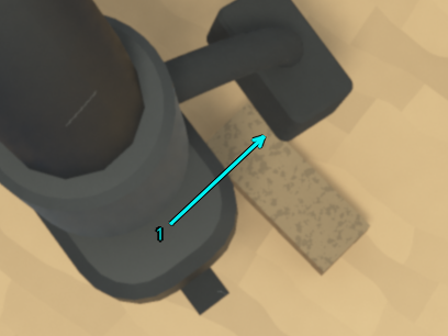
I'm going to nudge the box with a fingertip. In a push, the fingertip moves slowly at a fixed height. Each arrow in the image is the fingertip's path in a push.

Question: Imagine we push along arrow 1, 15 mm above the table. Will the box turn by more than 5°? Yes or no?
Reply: Yes
